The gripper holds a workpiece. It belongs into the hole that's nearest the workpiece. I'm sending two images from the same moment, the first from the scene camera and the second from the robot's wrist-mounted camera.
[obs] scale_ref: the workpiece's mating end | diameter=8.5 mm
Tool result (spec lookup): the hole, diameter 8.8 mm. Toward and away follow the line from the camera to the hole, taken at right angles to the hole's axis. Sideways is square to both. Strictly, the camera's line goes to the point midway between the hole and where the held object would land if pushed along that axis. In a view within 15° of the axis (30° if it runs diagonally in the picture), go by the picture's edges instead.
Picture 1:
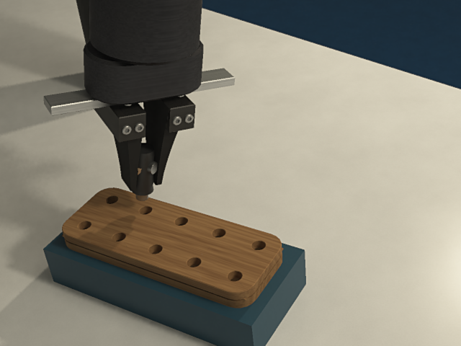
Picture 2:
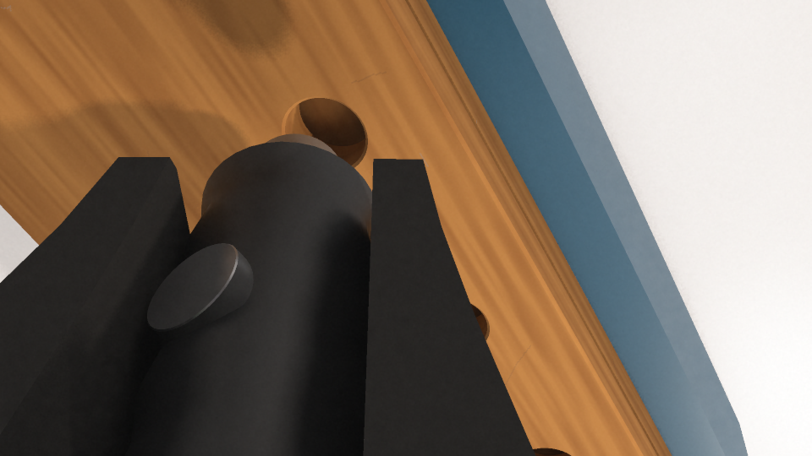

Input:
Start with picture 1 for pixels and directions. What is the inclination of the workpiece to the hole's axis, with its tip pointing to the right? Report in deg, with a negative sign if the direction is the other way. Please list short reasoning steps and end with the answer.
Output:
Tip at x=142, y=197
30 mm back along its center line: x=143, y=160
If it were straight, that would be at x=134, y=161
The difference has a component of 8.5 px to the right
At about 1.55 px/mm, that's 8.5 / 1.55 = 5.5 mm
Its tail end leans asin(5.5 / 30) = 11° that way, so its tip points to the left
Final answer: -11
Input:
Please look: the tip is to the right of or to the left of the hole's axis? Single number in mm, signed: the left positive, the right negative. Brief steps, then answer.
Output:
Tip at x=142, y=197, hole at x=145, y=210
Gap along the axis ≈ 9.8 mm
Pushed straight in, it lands at x=144, y=208
Its miss has a component of 0.8 px to the left
Scale that way ≈ 1.48 px/mm
Offset = 0.8 / 1.48 = 0.5 mm
Final answer: 0.5
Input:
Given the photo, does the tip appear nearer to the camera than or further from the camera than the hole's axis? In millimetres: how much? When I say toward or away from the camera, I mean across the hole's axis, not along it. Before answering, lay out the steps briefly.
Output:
Picture 1: tip at x=142, y=197, hole at x=145, y=210
Picture 2: tip at x=297, y=170, hole at x=324, y=136
Let g be the gap along the axis, d the offset away from picture 1's camera, and s the offset to the right in picture 1
s ≈ -0.5 mm
In picture 1 it looks 8.7 mm out along the axis: 0.79 g + 0.61 d = 8.7
In picture 2 it looks 4.0 mm out along the axis: 0.53 g - 0.84 d - 0.14 s = 4.0
Solving: g = 9.8 mm, d = 1.5 mm
Final answer: 1.5 mm further
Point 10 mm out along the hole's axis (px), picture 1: x=143, y=198
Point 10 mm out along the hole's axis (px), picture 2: x=298, y=186
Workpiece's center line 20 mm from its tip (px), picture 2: x=272, y=324
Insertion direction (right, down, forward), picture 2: [0.15, -0.57, 0.81]
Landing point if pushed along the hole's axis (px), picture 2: x=323, y=123
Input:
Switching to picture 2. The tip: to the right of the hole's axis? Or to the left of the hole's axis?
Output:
Left
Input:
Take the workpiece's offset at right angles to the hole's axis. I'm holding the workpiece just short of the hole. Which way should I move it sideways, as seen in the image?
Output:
Right.
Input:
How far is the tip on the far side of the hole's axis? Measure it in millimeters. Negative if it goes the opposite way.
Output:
-1.4
